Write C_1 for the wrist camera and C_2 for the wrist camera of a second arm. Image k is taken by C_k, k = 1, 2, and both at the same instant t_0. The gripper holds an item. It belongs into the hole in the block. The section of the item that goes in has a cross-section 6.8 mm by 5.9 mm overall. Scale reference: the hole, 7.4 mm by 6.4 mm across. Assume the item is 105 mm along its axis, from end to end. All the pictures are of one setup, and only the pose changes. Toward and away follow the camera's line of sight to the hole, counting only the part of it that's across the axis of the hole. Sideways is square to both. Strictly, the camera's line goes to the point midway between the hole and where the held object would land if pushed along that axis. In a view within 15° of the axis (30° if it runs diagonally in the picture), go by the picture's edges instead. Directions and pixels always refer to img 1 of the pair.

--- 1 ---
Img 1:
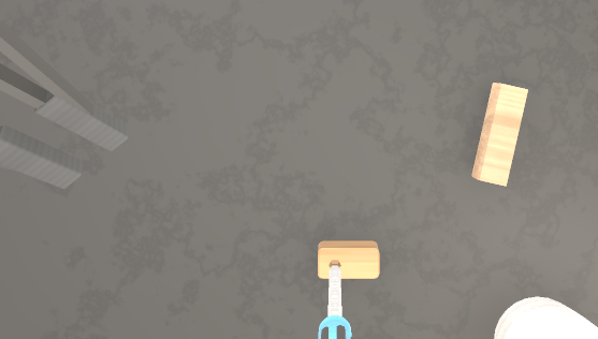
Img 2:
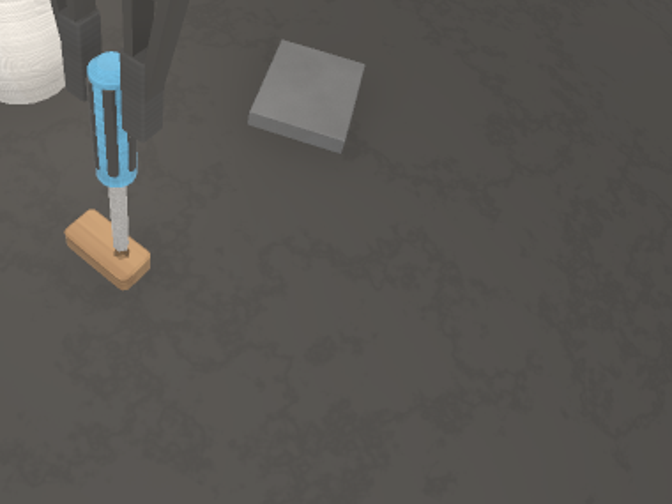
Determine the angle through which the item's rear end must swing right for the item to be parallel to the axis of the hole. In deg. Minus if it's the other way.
0.0
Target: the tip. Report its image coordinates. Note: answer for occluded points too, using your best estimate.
(334, 270)

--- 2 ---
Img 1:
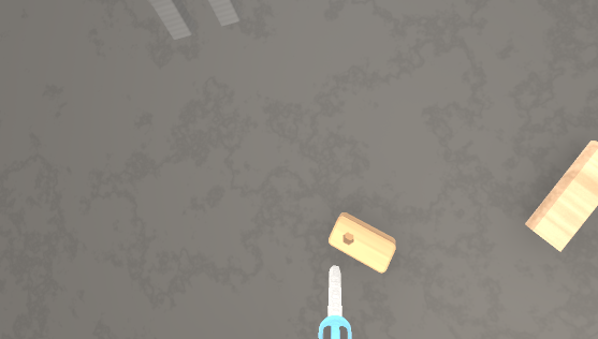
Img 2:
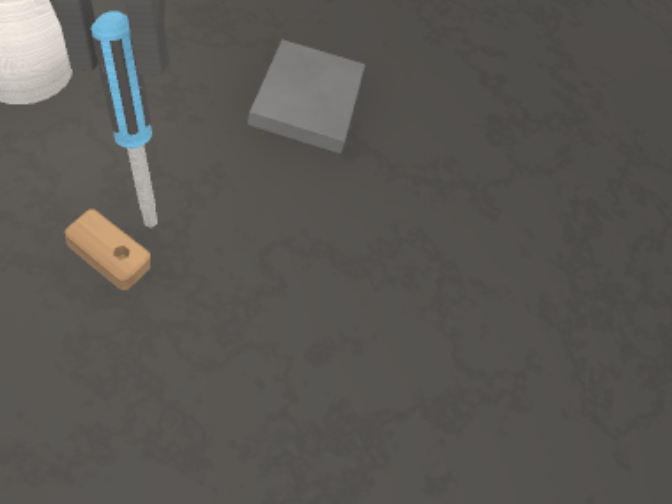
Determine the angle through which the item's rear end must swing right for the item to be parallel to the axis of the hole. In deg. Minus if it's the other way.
-11.7
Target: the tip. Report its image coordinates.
(334, 270)

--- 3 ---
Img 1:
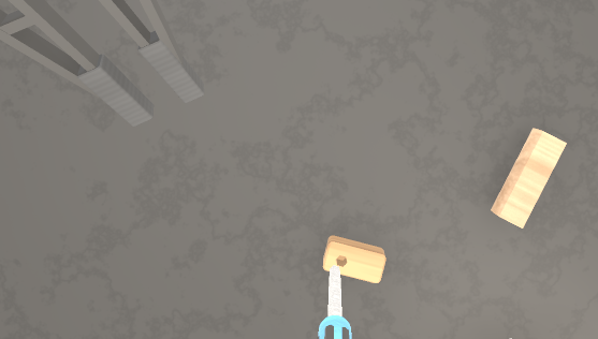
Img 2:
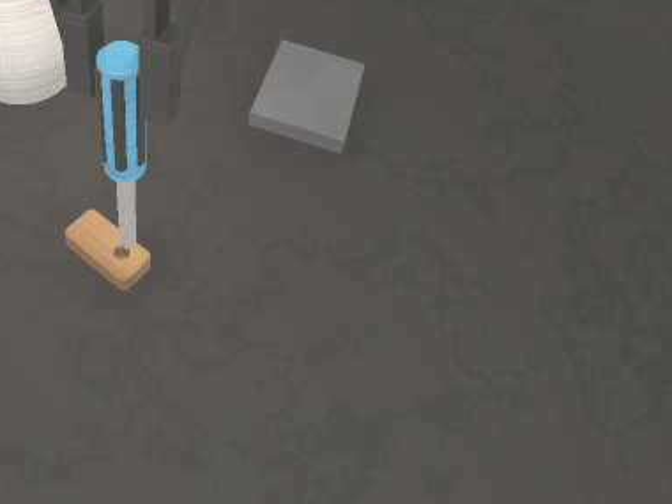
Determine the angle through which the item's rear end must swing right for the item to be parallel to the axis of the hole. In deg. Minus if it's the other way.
0.0
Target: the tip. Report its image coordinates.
(334, 270)

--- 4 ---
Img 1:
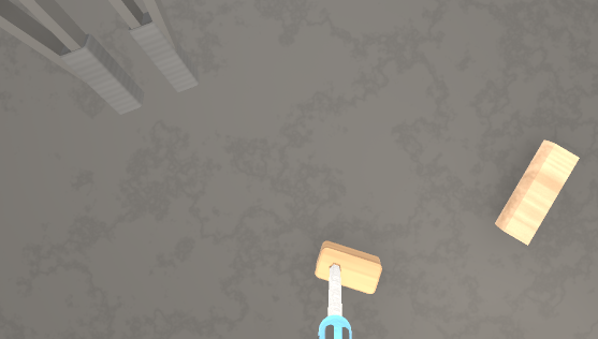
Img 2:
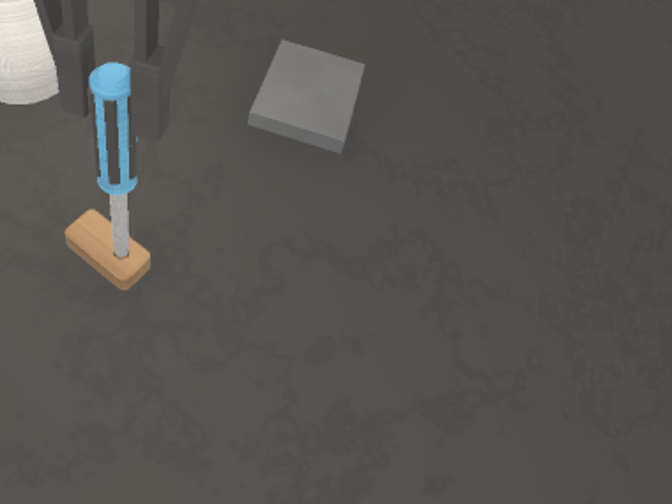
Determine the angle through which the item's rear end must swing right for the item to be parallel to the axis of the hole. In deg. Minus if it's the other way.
0.0
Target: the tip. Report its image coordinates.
(335, 269)
